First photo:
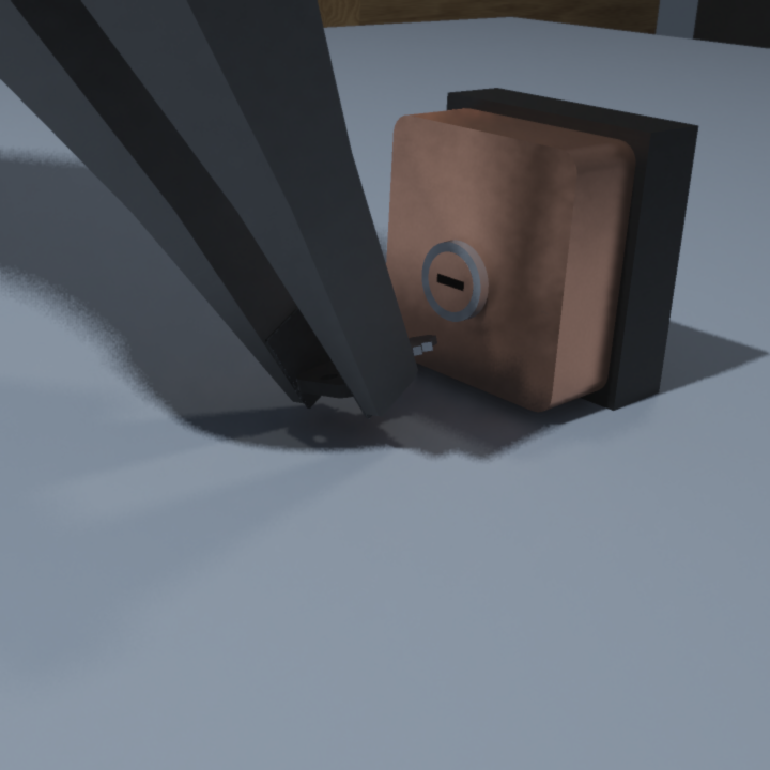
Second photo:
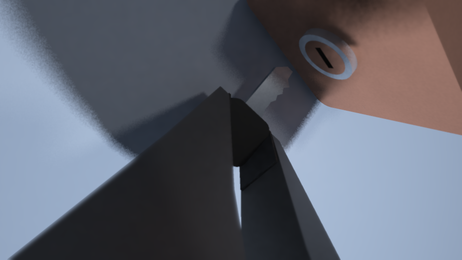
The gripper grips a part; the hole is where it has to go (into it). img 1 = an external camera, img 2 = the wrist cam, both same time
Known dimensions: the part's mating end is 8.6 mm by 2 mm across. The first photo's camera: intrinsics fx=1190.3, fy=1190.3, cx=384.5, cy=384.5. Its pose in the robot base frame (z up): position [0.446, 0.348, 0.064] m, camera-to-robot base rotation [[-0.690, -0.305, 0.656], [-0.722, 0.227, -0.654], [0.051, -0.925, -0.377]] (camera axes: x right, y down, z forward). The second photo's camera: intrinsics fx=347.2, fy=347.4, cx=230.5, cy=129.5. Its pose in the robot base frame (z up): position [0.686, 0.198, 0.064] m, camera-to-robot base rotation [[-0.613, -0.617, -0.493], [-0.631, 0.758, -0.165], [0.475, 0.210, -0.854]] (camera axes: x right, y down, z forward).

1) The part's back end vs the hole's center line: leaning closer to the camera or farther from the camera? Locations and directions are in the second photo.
farther
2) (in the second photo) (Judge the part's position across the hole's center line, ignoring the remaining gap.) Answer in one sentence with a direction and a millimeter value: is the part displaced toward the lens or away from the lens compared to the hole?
It is displaced 11.4 mm away from the lens.
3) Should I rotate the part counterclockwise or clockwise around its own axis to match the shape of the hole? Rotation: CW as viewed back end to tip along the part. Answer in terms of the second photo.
clockwise
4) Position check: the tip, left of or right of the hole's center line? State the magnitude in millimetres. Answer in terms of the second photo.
6.6 mm left
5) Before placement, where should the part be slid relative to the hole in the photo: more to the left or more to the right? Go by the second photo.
It should be slid more to the right.
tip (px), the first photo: [432, 339]
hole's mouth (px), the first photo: [450, 282]
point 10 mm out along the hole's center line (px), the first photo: [421, 289]
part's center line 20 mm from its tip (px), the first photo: [374, 364]
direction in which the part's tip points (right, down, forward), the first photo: [0.70, -0.31, 0.65]
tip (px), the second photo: [288, 69]
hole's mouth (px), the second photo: [324, 58]
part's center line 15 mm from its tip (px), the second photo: [260, 102]
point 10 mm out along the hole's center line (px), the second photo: [305, 81]
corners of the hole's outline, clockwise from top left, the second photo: [314, 47], [320, 47], [333, 68], [328, 67]
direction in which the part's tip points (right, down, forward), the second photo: [0.64, -0.76, 0.07]
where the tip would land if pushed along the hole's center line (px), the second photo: [298, 57]
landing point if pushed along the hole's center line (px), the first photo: [448, 334]
